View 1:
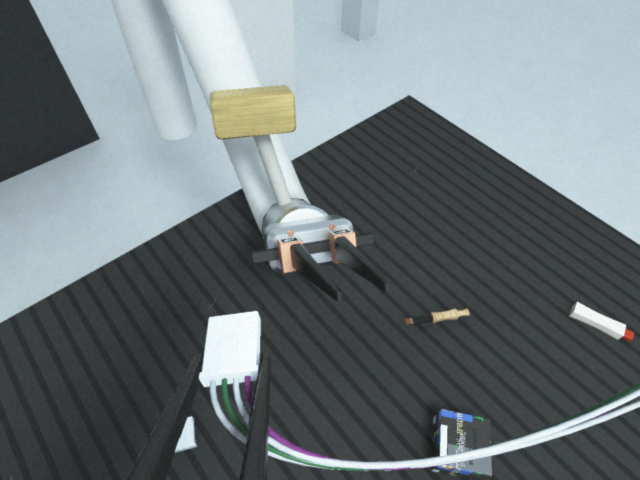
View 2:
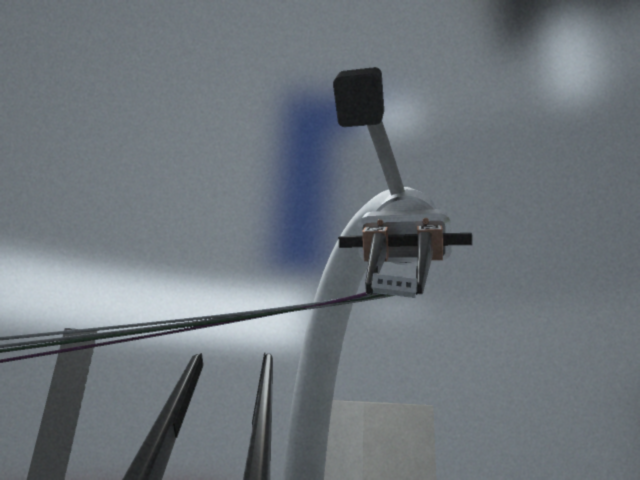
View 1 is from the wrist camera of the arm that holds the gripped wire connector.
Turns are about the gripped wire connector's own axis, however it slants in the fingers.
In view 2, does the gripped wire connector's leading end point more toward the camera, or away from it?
Toward
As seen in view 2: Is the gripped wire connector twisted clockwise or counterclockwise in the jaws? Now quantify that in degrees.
Clockwise, 7°
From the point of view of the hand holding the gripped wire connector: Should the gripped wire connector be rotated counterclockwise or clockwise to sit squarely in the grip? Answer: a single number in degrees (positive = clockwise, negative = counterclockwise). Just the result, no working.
7
